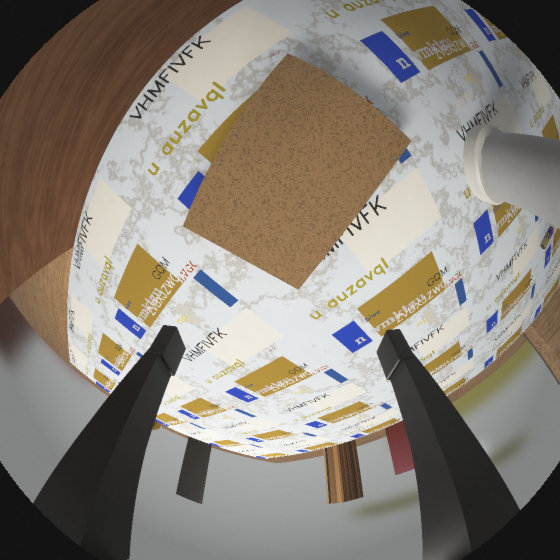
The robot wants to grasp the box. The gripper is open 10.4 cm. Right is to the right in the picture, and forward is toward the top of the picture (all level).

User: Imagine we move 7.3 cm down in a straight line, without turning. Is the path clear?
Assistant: Yes.
